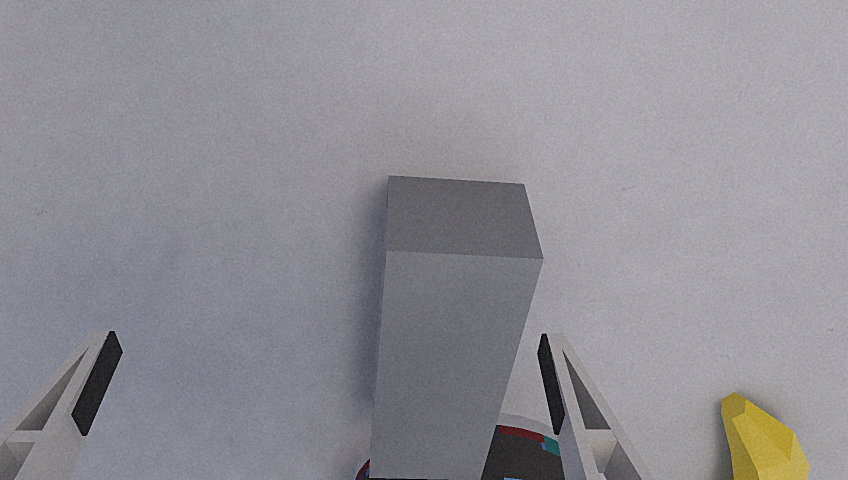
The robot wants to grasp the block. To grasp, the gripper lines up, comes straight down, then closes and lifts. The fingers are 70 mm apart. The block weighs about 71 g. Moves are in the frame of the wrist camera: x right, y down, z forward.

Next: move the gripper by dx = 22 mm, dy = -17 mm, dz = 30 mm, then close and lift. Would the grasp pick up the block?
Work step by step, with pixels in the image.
Open fingertips: (291, 236) and (615, 240)
Their height above the table: 21 mm
Way in: clear.
The fingers overlap it by 7 mm from their tips.
Width at the pads: 32 mm
Once gripped, the pads press on it head-on.
Weight: about 71 g
Center of mass: (439, 344), 43 mm horizontally from the middle of where it's gripped
The pads can hold that.
Answer: Yes
